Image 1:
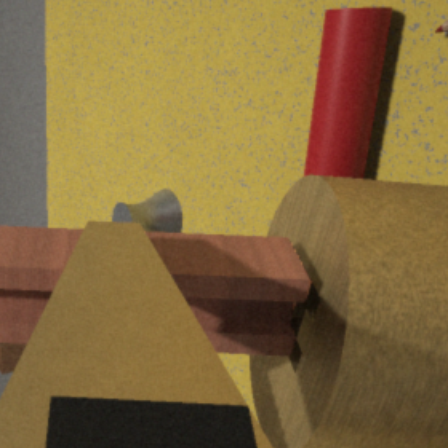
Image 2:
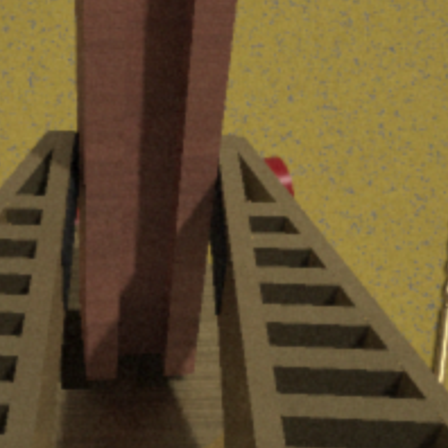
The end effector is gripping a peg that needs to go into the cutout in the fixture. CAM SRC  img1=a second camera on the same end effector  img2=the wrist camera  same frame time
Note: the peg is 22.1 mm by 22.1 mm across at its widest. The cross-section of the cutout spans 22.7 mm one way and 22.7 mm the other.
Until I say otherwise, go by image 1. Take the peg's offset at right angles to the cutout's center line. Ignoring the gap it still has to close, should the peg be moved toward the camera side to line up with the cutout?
No
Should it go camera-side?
No.
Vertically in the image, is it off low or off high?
High
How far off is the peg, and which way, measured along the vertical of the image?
4.2 mm toward the top
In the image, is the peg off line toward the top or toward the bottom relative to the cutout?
Toward the top
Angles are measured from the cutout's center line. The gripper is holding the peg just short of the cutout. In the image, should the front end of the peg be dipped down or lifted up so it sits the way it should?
down
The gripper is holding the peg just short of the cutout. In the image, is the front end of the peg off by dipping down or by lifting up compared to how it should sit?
up
